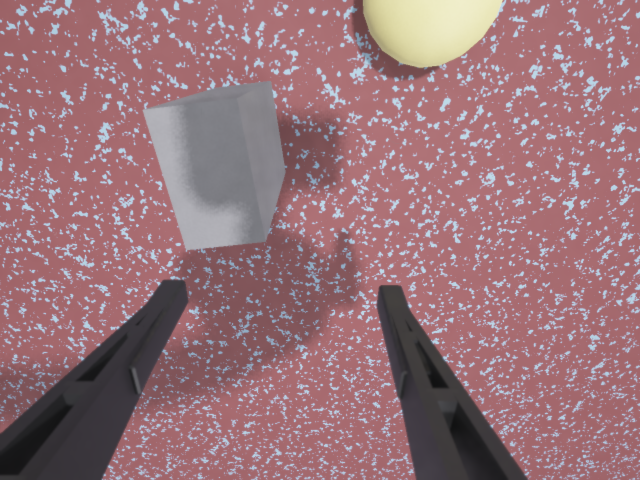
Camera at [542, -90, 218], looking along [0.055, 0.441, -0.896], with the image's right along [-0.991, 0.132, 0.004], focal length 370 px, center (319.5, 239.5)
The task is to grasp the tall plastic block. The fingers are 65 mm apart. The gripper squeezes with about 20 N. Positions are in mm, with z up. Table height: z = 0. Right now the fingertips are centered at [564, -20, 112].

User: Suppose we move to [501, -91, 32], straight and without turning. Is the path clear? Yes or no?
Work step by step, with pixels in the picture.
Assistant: Path of the gripper's tip: [282, 293] to [411, 40]
Height above the table: 112 mm to 32 mm
After 30 mm, a finger hits the tall plastic block at [226, 206].
Answer: No

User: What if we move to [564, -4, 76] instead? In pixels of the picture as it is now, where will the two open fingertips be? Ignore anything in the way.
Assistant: [223, 274] and [368, 277]

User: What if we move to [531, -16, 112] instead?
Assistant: [285, 290] and [474, 294]

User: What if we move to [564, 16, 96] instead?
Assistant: [224, 340] and [377, 343]

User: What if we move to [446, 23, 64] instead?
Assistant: [477, 281] and [607, 285]

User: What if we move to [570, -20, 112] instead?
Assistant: [170, 293] and [359, 298]

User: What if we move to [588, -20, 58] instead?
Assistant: [175, 232] and [312, 235]

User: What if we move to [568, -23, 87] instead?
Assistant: [195, 250] and [358, 254]
